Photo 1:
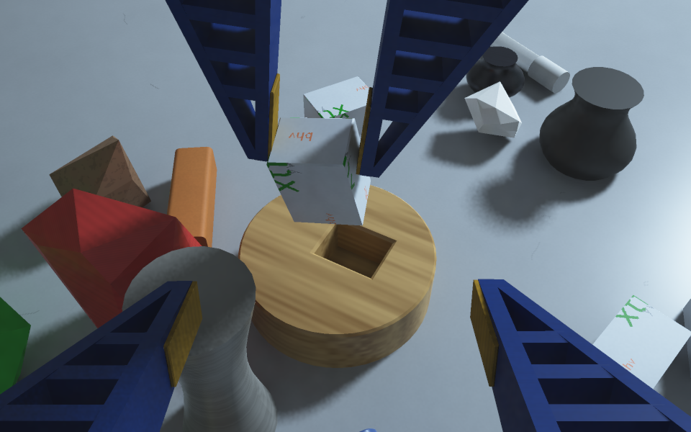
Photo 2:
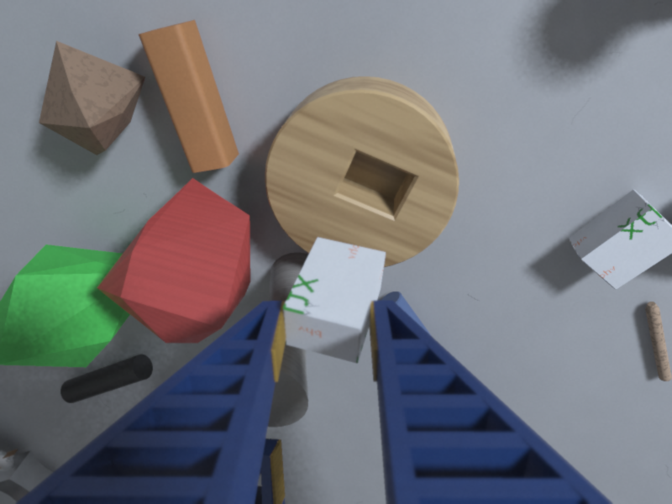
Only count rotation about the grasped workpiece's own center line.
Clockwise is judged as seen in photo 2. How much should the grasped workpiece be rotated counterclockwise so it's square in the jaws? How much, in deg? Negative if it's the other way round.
+3
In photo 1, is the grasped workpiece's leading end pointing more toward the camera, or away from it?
away
